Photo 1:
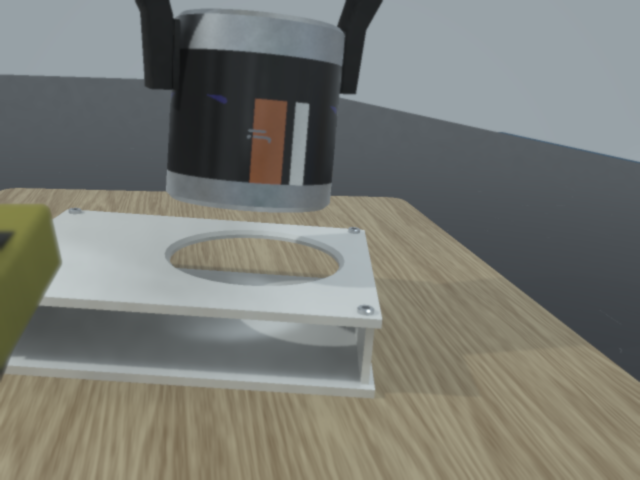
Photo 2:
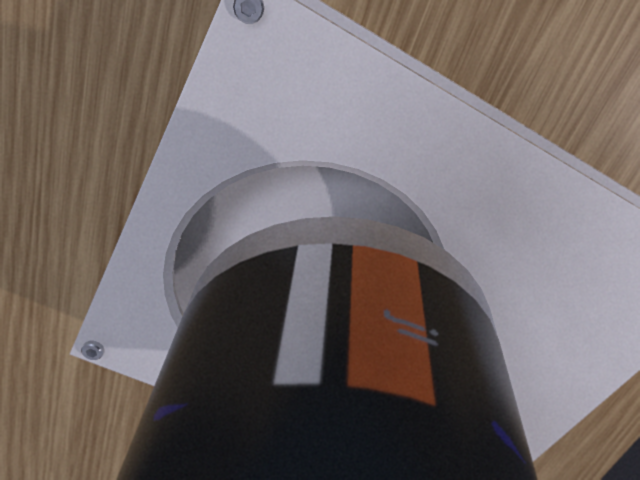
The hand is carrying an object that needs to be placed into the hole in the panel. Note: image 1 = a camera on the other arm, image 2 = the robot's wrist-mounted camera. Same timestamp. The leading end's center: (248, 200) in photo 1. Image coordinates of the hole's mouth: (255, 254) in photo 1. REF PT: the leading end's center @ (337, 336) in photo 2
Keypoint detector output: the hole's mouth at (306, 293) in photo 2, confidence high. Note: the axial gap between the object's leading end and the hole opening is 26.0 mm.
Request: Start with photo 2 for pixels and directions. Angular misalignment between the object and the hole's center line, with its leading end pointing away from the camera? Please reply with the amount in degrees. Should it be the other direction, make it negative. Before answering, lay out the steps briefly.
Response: If it were straight, the object would be seen about 40° from end-on
It's seen about 46° from end-on
Its rear end leans 46 - 40 = 6° further from the camera, so its leading end points nearer to the camera
Answer: -6
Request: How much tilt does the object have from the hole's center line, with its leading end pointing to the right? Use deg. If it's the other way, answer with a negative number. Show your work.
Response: Leading end at (337, 336)
30 mm back along its center line: (329, 461)
If it were straight, that would be at (342, 451)
The difference has a component of 12.4 px to the left
At about 5.77 px/mm, that's 12.4 / 5.77 = 2.1 mm
Its rear end leans asin(2.1 / 30) = 4° that way, so its leading end points to the right
Answer: 4
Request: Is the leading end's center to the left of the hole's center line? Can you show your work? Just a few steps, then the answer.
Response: Leading end at (337, 336), hole at (306, 293)
Gap along the axis ≈ 26.0 mm
Pushed straight in, it lands at (334, 271)
Its miss has a component of 28.4 px to the right
Scale that way ≈ 3.75 px/mm
Offset = 28.4 / 3.75 = 7.6 mm
Answer: no
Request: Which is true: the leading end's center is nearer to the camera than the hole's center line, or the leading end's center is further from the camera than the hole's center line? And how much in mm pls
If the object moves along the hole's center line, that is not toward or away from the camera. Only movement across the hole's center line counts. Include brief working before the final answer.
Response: Photo 2: leading end at (337, 336), hole at (306, 293)
Photo 1: leading end at (248, 200), hole at (255, 254)
Let g be the gap along the axis, d the offset away from photo 2's camera, and s the offset to the right in photo 2
s ≈ 7.6 mm
In photo 2 it looks 9.2 mm out along the axis: 0.59 g + 0.81 d - 0.04 s = 9.2
In photo 1 it looks 21.8 mm out along the axis: 0.95 g + 0.28 d - 0.13 s = 21.8
Solving: g = 26.1 mm, d = -7.3 mm
Answer: 7.3 mm nearer
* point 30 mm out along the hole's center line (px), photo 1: (258, 186)
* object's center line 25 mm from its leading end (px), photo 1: (253, 138)
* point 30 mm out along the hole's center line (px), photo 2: (303, 373)
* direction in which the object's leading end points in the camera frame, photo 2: [0.07, -0.58, 0.81]
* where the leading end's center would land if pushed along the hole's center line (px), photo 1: (246, 261)
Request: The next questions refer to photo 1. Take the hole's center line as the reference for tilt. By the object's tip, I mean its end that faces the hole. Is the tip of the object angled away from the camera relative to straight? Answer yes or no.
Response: no
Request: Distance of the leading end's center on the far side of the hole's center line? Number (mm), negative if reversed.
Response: -9.6
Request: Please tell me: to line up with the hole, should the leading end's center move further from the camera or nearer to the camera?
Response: further
